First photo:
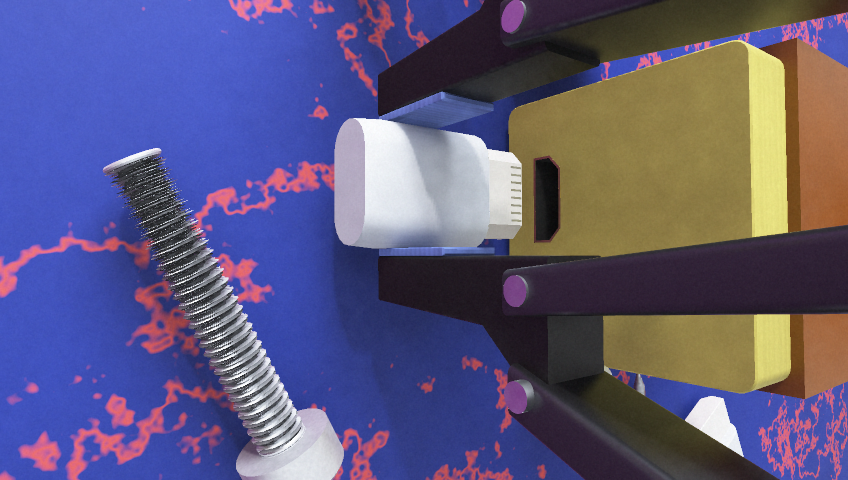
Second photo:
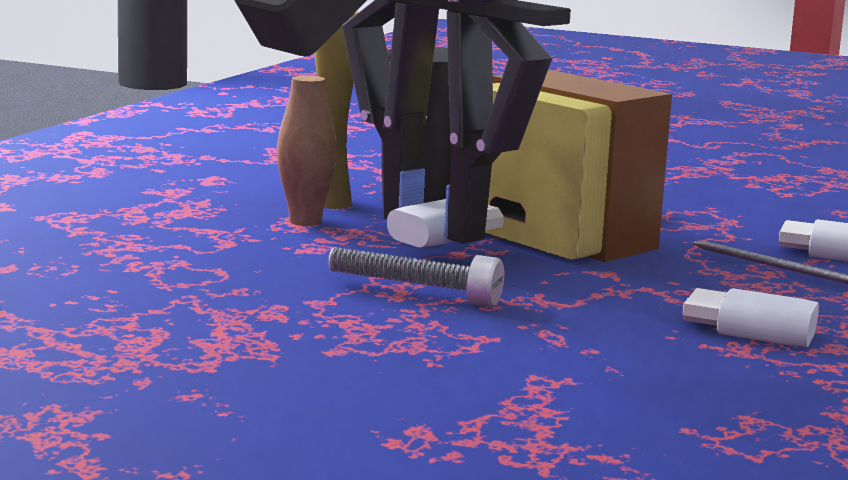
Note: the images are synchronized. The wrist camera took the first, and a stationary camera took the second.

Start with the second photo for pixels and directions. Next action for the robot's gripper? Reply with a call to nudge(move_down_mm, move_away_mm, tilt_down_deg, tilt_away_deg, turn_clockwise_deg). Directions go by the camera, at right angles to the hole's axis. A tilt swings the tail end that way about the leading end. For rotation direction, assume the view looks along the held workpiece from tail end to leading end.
nudge(0.0, 0.0, 0, 0, 0)
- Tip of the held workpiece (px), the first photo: (511, 196)
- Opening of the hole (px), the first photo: (546, 199)
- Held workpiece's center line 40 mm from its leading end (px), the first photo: (373, 184)
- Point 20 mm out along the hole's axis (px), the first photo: (491, 194)
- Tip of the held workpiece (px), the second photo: (486, 212)
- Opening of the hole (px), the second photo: (507, 208)
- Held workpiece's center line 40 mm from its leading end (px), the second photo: (417, 226)
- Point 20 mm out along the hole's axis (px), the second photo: (474, 214)
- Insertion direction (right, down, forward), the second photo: [0.73, -0.16, 0.66]
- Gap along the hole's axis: 13.1 mm
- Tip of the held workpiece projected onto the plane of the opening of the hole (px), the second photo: (507, 208)
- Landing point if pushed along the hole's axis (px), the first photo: (546, 199)
